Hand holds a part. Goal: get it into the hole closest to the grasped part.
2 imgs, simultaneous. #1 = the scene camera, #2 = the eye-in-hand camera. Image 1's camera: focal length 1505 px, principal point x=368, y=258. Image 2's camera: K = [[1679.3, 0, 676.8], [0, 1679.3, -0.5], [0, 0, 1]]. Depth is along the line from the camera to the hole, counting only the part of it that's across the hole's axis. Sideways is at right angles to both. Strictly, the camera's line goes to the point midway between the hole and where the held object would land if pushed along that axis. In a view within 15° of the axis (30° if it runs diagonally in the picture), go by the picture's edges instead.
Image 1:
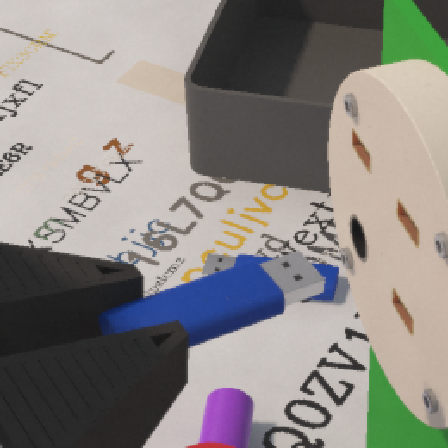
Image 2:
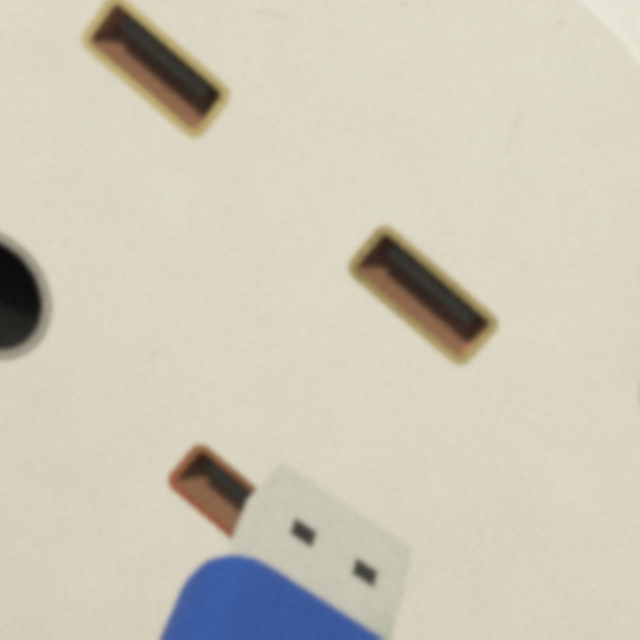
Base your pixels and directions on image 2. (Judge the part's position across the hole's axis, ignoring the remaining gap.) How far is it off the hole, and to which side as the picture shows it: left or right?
5 mm to the right
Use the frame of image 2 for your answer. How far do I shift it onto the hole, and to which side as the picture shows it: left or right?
5 mm to the left
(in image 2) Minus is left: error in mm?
5 mm
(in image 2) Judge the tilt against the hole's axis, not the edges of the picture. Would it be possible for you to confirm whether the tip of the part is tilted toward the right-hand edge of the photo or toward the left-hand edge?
It is tilted toward the left-hand edge.
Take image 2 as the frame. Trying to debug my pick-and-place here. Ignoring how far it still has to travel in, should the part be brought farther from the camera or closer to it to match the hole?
Closer
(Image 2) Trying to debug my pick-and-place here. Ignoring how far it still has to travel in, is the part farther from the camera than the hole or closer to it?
Farther
